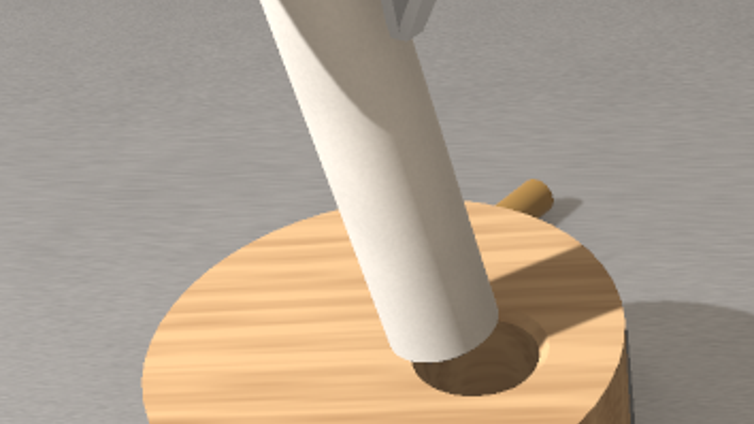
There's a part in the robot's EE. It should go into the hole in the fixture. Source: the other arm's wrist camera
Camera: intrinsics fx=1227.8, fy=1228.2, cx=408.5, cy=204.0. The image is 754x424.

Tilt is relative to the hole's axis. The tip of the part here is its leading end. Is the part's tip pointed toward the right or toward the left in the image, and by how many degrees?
Toward the right, 9°
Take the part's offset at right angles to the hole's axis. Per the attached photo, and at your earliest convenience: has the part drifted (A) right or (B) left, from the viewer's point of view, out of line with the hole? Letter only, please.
B
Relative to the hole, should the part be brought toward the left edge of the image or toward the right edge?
It should be brought toward the right edge.
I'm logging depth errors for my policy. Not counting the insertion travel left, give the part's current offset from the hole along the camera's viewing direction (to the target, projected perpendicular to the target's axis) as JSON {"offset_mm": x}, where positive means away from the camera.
{"offset_mm": 6}
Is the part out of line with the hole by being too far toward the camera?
No
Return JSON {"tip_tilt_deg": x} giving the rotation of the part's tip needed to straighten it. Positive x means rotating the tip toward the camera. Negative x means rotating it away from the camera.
{"tip_tilt_deg": -3}
